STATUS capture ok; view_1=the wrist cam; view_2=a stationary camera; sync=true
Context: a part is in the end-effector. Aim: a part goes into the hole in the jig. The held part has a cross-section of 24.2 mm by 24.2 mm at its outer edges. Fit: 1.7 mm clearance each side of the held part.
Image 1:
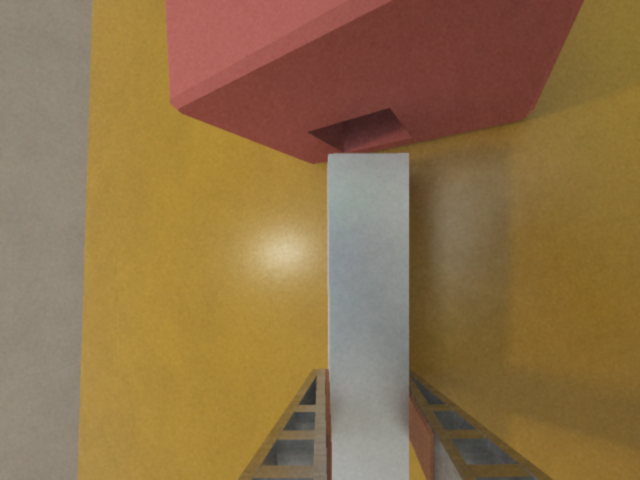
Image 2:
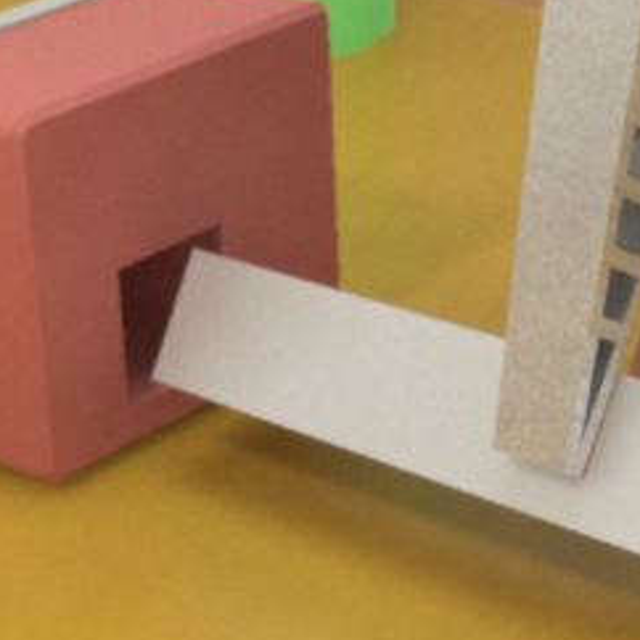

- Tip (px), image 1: (362, 163)
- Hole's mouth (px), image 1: (362, 135)
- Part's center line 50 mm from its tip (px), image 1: (362, 307)
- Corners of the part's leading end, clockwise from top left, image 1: (328, 153), (409, 153), (388, 171), (326, 172)
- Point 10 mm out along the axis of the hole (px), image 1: (363, 164)
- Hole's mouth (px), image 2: (175, 315)
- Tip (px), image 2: (215, 326)
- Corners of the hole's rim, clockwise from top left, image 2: (117, 270), (220, 222), (228, 358), (128, 410)
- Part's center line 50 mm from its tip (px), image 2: (438, 399)
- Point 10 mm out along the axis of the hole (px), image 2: (216, 328)
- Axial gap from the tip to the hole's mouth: 10.0 mm
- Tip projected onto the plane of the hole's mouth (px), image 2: (174, 314)
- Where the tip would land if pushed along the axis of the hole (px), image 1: (361, 134)
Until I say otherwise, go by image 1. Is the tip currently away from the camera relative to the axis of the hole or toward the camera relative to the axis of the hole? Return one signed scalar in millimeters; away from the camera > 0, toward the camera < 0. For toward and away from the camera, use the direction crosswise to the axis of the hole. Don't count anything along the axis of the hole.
-0.2
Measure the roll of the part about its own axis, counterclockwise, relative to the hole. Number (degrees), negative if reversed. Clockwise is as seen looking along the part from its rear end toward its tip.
-31
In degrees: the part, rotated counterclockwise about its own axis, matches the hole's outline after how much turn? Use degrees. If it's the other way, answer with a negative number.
31
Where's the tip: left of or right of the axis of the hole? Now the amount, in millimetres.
Left, 0.2 mm
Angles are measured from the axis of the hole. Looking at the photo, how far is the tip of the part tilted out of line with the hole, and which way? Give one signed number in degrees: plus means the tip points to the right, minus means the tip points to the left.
2°
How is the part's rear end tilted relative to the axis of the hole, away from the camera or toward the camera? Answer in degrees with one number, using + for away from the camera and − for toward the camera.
1
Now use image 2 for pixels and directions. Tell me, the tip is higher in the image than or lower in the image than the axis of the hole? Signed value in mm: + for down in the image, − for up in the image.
-0.2
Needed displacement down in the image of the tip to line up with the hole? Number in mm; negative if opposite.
0.2
